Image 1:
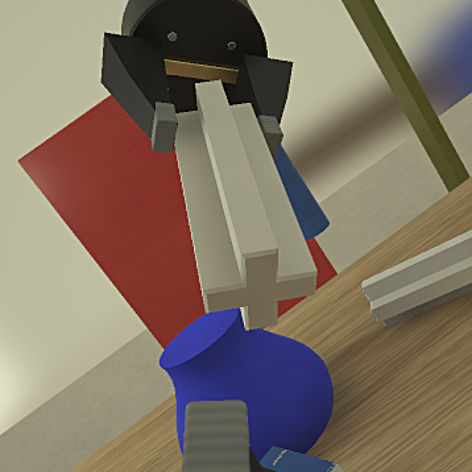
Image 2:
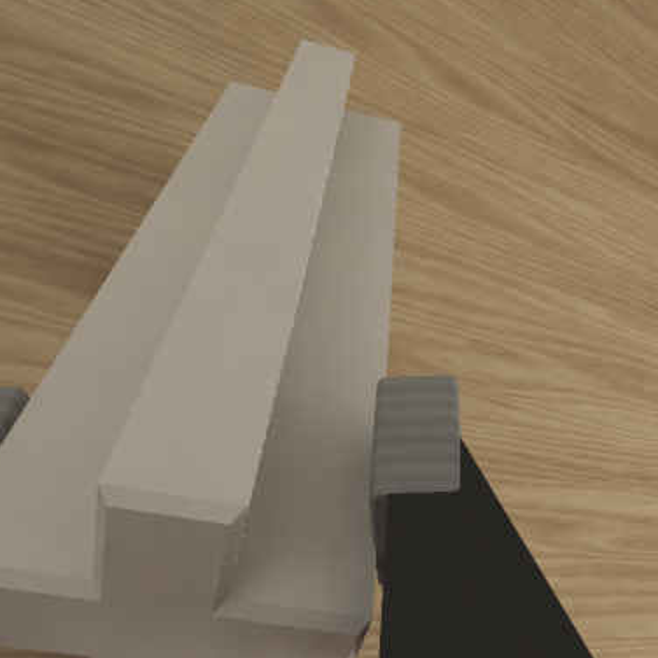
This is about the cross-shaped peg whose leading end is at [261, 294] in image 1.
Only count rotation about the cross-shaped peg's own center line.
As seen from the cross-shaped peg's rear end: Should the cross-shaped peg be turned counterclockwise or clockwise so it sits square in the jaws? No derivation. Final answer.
counterclockwise
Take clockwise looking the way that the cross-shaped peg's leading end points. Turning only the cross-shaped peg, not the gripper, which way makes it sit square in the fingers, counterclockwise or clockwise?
counterclockwise
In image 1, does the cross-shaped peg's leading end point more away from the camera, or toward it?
toward
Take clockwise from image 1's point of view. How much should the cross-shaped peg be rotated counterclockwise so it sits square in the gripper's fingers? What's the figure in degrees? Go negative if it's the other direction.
-17
